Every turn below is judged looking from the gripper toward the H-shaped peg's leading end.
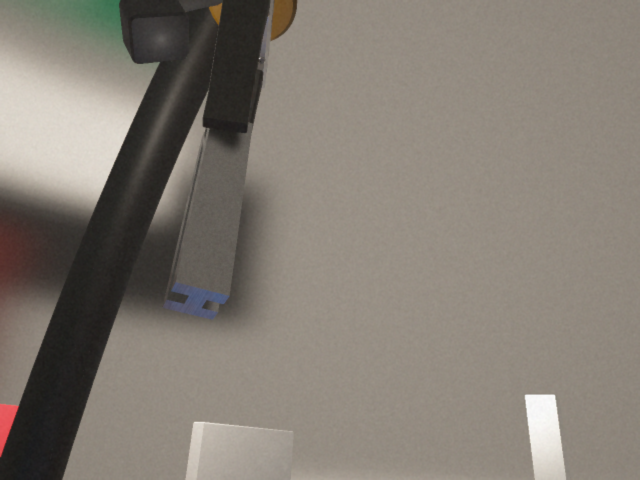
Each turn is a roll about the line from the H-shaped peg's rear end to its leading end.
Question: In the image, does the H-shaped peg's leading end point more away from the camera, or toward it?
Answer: toward
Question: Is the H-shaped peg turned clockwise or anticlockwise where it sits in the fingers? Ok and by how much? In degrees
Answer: anticlockwise, 17.4 deg
